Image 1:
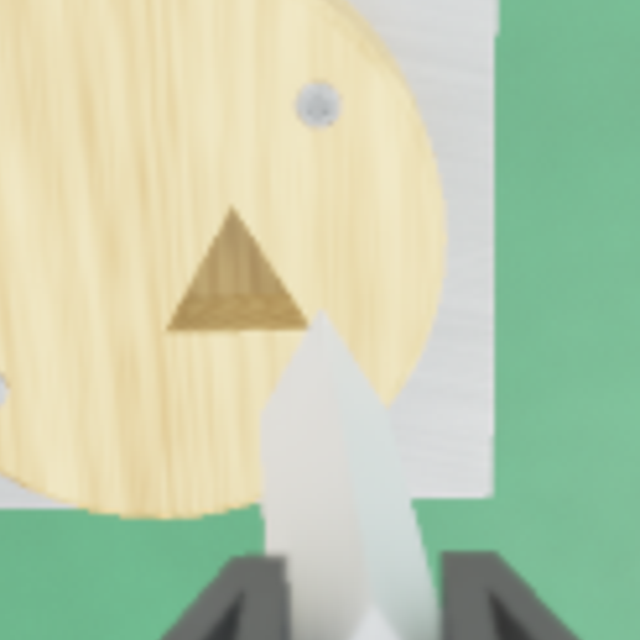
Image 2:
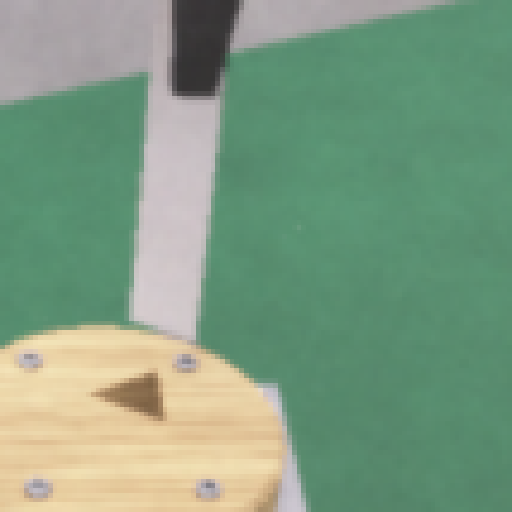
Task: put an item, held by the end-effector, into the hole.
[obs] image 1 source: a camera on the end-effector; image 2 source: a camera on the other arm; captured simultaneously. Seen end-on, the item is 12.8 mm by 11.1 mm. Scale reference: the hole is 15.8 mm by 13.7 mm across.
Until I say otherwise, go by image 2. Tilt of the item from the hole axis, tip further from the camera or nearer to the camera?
Nearer
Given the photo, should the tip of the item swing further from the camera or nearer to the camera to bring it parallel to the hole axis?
Further
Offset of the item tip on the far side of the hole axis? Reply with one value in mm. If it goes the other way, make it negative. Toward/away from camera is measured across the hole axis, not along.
9.6
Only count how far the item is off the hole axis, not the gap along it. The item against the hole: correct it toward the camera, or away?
toward the camera
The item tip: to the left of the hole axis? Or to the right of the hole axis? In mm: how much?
4.7 mm right
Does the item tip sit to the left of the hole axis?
No
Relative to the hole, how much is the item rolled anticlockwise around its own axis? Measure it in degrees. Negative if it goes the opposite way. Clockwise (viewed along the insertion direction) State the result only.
0
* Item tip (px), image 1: [322, 378]
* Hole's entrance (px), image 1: [236, 289]
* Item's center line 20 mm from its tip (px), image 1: [335, 461]
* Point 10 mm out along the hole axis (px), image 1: [231, 321]
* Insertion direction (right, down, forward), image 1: [-0.01, -0.31, 0.95]
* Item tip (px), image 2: [170, 320]
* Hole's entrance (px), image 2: [136, 395]
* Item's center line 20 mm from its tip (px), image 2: [180, 220]
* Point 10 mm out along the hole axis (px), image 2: [141, 349]
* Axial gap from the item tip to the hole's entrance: 10.2 mm
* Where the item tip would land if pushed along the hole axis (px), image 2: [165, 366]
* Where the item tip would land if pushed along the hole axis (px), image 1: [322, 343]
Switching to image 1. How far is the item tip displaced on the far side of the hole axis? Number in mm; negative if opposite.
5.1
